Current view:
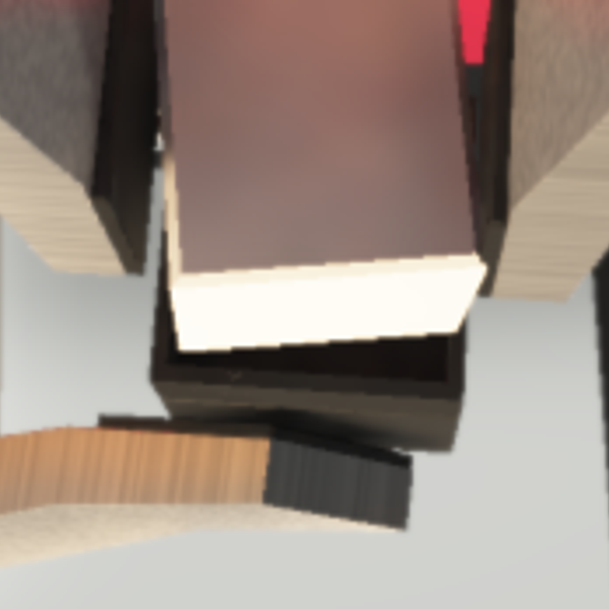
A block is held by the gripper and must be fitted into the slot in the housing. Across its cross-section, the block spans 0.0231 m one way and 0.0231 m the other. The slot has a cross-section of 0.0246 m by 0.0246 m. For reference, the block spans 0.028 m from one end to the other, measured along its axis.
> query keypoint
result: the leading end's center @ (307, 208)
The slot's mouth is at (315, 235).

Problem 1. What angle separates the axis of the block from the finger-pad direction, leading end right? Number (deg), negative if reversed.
-3
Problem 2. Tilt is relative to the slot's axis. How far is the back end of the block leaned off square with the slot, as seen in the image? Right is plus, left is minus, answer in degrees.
3°
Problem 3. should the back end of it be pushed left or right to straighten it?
left
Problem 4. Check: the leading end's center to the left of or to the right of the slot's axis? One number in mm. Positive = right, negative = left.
-0.5
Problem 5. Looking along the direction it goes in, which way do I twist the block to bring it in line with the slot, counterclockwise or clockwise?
Twist it 8° clockwise.
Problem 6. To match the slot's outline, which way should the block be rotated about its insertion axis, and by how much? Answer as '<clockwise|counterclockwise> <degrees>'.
clockwise 8
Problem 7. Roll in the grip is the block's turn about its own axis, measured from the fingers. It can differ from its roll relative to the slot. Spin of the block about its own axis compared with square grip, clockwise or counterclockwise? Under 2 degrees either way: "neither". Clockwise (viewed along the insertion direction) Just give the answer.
counterclockwise
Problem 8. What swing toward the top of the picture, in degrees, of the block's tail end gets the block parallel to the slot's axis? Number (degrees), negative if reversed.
0
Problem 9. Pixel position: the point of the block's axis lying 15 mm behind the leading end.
(312, 164)
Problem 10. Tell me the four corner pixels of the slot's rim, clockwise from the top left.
(190, 95), (460, 110), (447, 382), (166, 364)
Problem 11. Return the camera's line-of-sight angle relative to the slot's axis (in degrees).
13
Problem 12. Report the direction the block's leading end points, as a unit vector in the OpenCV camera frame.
[-0.01, 0.33, 0.94]
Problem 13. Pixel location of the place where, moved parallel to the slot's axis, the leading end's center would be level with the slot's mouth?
(310, 229)
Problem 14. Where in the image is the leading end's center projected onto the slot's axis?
(313, 215)
